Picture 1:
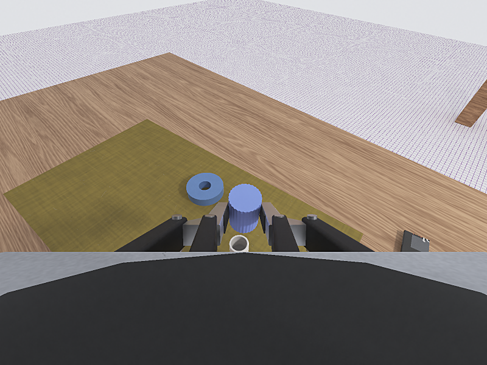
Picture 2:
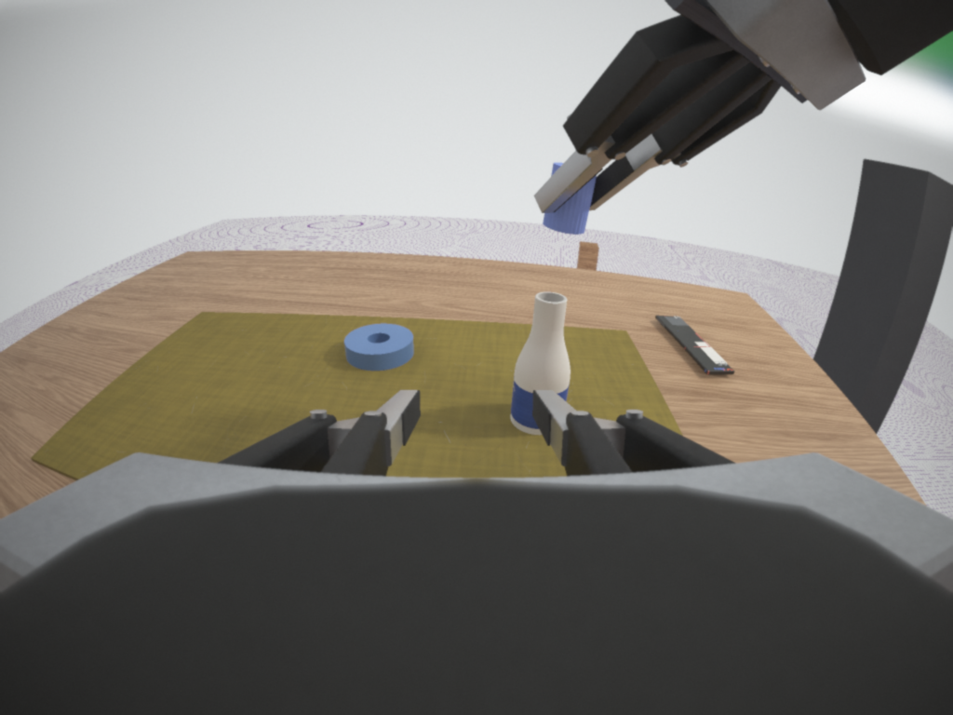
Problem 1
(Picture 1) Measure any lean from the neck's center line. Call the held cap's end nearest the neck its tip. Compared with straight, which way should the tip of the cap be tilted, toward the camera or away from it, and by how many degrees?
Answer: Toward the camera, 7.1°
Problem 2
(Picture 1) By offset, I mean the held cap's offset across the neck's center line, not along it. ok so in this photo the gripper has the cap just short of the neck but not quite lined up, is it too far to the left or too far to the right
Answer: too far to the right
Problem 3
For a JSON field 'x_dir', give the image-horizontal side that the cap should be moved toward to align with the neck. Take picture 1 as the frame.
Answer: left
